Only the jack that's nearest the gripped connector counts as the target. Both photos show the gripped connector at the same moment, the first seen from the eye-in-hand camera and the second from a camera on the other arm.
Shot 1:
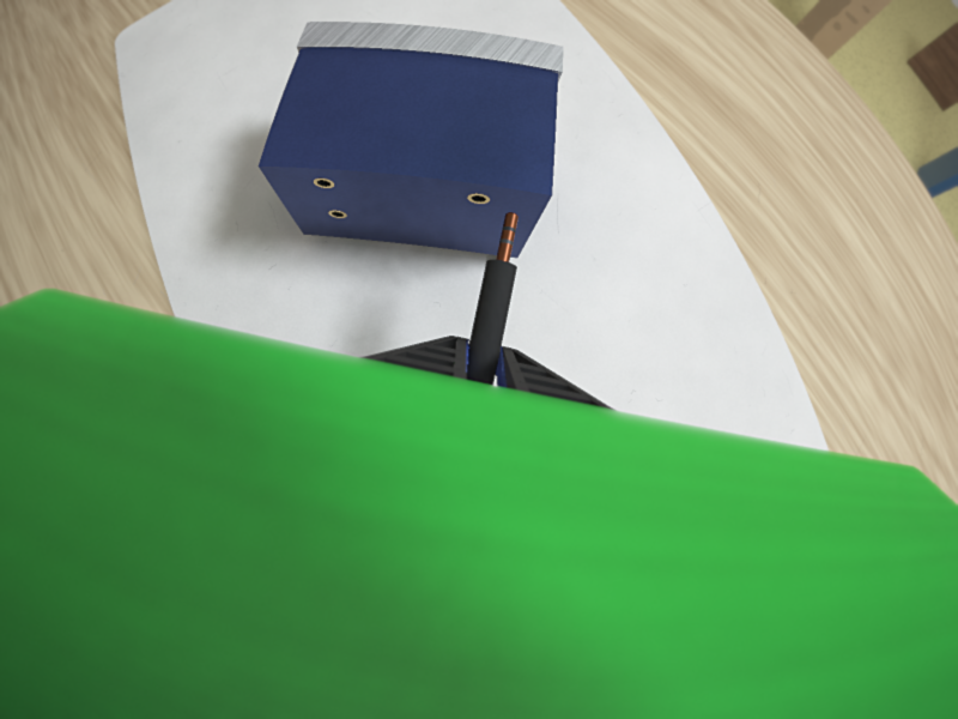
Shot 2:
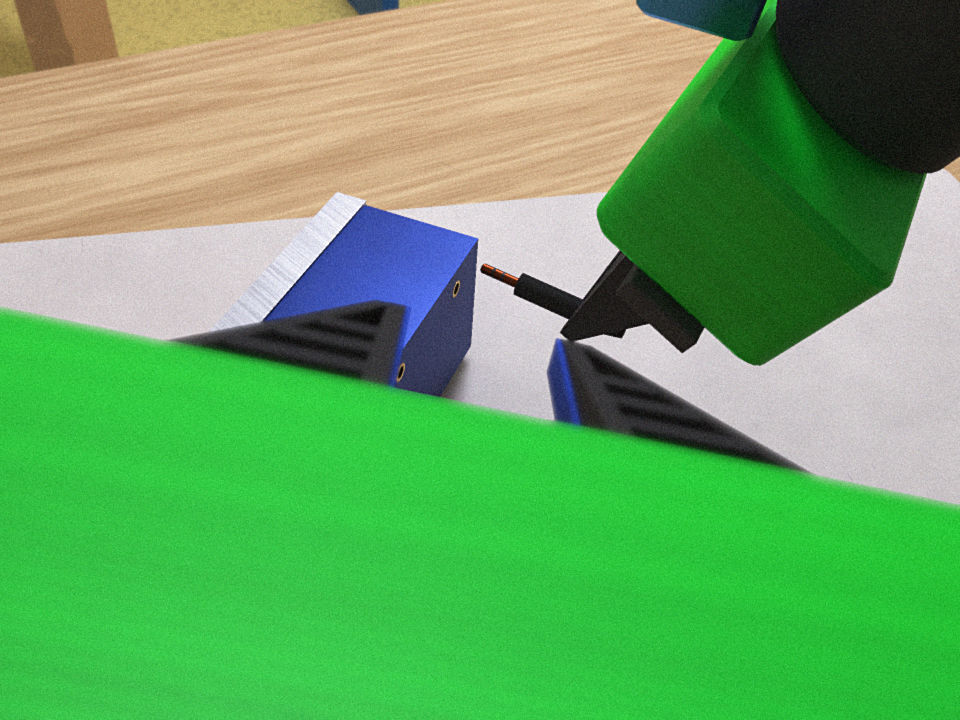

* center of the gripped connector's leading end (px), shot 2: (481, 267)
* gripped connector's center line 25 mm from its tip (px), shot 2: (548, 297)
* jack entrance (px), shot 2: (456, 288)
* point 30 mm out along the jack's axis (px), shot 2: (540, 315)
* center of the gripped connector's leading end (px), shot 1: (512, 214)
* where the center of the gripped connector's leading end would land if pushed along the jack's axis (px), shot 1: (513, 196)
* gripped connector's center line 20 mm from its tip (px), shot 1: (497, 287)

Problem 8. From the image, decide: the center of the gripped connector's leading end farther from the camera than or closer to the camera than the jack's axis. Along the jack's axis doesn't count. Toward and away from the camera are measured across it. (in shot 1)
closer
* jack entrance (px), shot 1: (478, 198)
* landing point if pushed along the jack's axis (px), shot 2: (467, 262)

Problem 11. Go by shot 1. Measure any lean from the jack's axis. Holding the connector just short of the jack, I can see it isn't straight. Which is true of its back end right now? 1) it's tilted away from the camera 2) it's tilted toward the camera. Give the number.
1

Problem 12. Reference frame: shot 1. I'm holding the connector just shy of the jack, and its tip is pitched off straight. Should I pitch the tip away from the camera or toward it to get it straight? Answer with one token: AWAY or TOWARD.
AWAY

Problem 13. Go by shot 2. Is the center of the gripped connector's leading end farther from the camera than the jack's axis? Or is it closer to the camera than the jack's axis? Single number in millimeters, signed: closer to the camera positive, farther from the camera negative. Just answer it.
-3.6

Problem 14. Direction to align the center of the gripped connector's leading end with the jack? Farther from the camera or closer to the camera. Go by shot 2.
closer
